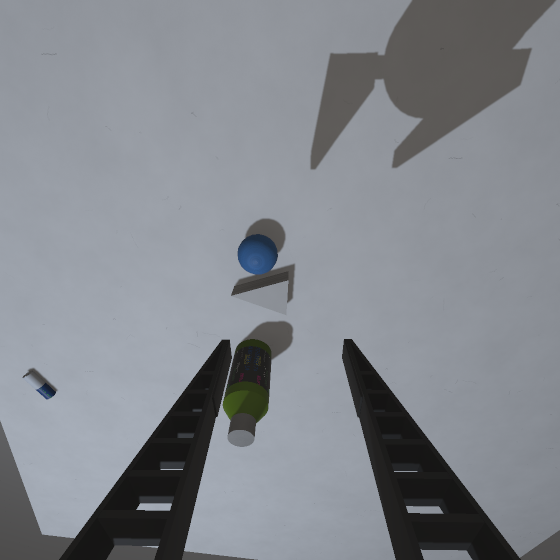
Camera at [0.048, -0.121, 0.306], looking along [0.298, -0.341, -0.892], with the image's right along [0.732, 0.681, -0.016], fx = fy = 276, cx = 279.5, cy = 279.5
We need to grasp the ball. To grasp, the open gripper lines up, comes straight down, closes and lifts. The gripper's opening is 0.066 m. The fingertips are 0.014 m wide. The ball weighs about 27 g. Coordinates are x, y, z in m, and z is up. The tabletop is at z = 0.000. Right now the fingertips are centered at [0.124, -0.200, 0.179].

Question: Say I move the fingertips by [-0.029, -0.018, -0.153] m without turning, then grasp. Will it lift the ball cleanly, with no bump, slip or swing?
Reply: Yes

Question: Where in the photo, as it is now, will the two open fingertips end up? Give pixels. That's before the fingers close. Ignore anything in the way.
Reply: [224, 247] and [286, 247]

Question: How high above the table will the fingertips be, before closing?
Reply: 0.026 m

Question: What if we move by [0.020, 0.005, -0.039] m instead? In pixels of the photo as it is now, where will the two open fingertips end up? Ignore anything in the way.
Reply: [265, 323] and [355, 323]

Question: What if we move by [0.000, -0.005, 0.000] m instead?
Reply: [225, 353] and [336, 352]

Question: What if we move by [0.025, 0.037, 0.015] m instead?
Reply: [307, 354] and [434, 353]

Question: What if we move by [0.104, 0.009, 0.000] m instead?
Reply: [356, 421] and [453, 422]

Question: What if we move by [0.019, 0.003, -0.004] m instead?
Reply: [259, 358] and [366, 358]

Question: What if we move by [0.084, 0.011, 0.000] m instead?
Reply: [338, 407] and [438, 407]

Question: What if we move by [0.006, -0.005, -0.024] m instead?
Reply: [239, 334] and [336, 334]

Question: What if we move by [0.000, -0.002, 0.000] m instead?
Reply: [229, 350] and [340, 350]
